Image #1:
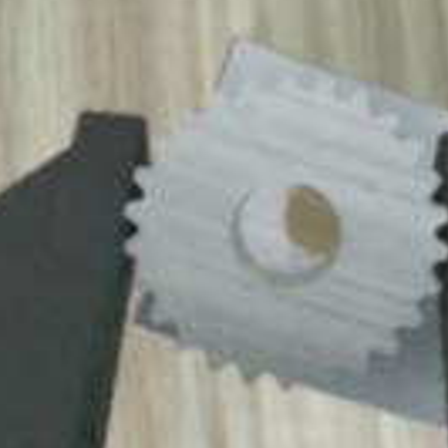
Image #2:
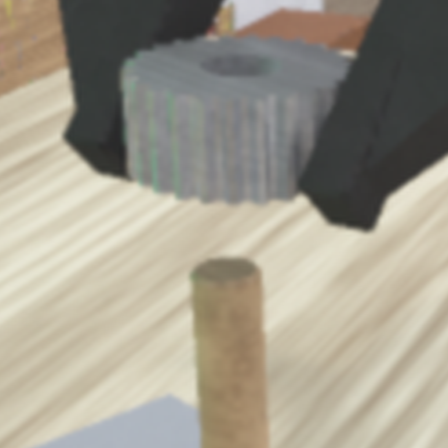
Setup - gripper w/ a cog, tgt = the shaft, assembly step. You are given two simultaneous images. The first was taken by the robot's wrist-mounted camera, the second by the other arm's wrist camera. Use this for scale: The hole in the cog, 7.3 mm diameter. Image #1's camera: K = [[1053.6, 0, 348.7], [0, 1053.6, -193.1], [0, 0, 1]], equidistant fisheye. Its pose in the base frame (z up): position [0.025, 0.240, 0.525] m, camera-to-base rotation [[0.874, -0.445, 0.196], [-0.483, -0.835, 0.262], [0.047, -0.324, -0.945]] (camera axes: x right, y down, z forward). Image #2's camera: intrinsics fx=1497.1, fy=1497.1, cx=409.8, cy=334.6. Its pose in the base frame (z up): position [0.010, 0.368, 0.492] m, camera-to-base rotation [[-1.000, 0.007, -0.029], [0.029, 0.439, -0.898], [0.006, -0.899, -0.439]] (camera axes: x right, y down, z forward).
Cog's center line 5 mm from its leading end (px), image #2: (242, 112)
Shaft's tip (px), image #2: (226, 268)
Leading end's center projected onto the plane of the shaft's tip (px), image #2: (249, 274)
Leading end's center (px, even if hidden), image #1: (289, 224)
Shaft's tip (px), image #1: (323, 218)
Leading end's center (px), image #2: (244, 164)
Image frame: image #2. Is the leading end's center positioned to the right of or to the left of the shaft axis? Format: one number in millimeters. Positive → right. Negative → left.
+2
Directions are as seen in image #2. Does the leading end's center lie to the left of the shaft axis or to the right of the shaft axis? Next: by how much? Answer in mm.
Right, 2 mm
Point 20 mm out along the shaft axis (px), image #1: (331, 236)
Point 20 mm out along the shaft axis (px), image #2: (215, 66)
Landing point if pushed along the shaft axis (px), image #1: (290, 215)
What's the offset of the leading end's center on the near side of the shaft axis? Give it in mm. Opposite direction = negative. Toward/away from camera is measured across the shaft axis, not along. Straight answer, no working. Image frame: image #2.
+2
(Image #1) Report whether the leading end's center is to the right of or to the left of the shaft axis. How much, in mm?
Left, 3 mm
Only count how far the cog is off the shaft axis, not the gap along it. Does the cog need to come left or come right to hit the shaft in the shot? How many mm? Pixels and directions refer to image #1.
Right, 3 mm
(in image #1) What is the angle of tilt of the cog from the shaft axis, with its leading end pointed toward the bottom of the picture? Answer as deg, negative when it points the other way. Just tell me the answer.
0
